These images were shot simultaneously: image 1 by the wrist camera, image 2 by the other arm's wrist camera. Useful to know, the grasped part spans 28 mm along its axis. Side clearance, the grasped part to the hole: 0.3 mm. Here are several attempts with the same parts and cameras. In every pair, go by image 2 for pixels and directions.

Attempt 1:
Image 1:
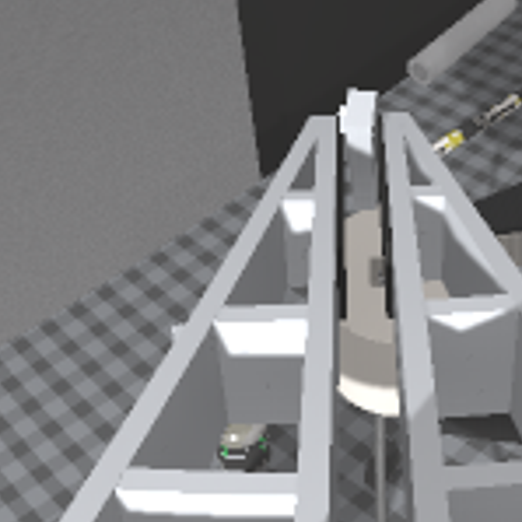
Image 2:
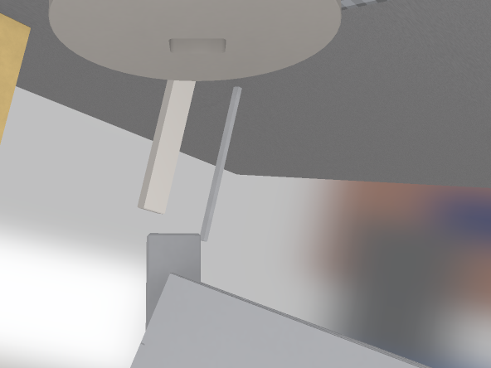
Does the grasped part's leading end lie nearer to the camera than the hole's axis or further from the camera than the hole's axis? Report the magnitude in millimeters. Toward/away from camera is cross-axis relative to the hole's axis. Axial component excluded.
2.7 mm further
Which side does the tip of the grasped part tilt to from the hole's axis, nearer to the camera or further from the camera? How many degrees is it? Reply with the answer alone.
1 degree nearer
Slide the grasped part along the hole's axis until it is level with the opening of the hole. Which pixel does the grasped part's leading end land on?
(174, 53)
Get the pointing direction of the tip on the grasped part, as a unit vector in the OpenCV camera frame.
[0.00, -1.00, 0.08]
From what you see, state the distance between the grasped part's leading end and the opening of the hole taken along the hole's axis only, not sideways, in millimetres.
25.2

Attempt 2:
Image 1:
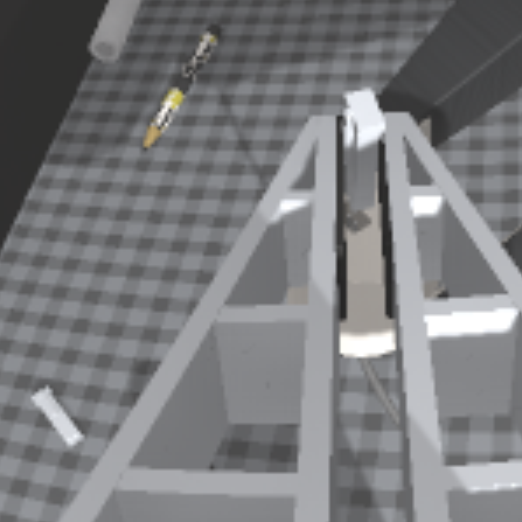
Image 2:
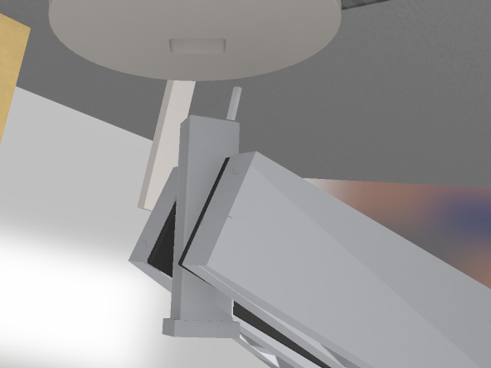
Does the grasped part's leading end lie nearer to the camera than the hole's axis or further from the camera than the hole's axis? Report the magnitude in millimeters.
0.0 mm
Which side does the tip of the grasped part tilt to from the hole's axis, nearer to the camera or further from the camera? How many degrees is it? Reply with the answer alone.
3 degrees further
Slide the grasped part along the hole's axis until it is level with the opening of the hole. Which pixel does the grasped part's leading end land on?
(209, 46)
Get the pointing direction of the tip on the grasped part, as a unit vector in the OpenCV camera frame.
[0.04, -0.99, 0.16]
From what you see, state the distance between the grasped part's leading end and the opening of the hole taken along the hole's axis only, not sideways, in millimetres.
10.4

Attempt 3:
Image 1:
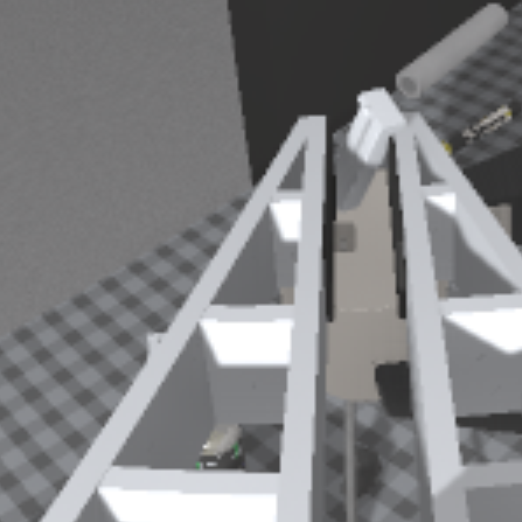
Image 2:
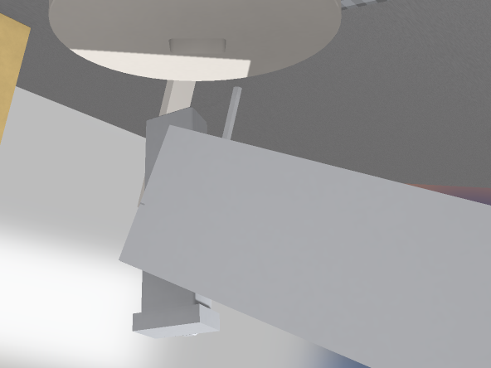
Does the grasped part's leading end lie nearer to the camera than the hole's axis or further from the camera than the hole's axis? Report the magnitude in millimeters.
0.1 mm nearer
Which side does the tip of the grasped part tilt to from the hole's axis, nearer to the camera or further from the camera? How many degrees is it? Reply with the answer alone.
18 degrees further
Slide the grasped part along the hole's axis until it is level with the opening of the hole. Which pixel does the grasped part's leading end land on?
(176, 45)
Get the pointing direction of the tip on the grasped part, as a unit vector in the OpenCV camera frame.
[-0.02, -0.92, 0.40]
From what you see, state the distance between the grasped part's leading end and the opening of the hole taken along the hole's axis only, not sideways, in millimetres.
10.3
